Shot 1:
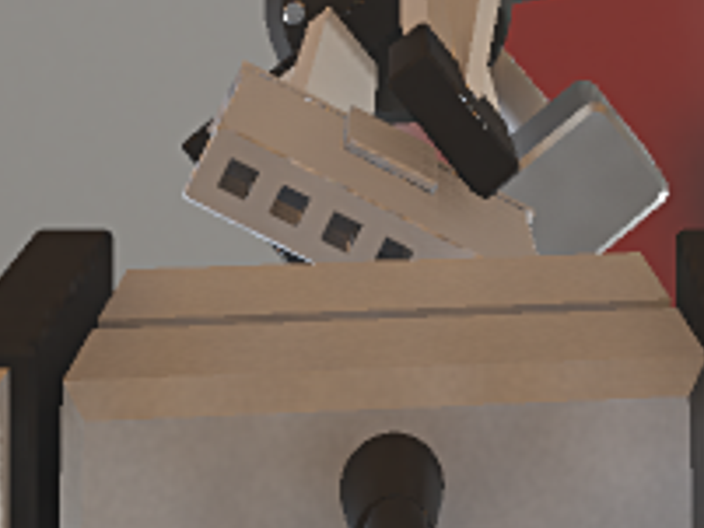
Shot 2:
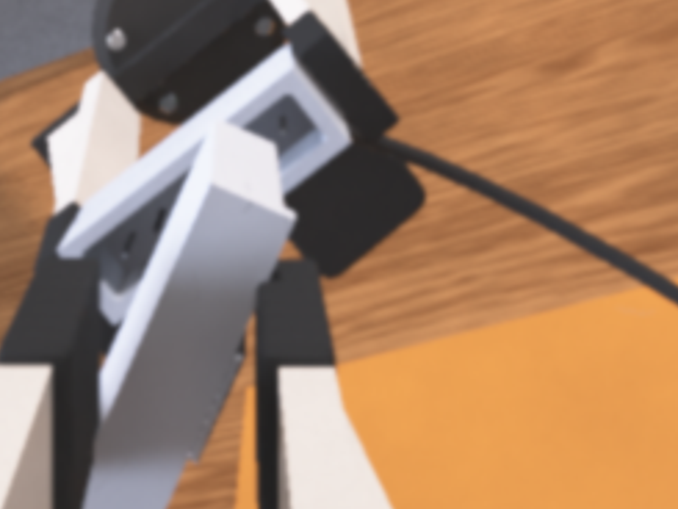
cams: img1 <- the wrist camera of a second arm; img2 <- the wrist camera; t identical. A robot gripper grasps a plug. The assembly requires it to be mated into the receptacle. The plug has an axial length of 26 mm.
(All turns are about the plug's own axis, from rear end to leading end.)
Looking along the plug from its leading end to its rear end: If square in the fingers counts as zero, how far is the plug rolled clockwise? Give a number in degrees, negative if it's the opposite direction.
-24
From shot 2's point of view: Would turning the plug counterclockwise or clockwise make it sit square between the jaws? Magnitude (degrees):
24° counterclockwise
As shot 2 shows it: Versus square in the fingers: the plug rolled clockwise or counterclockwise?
Clockwise
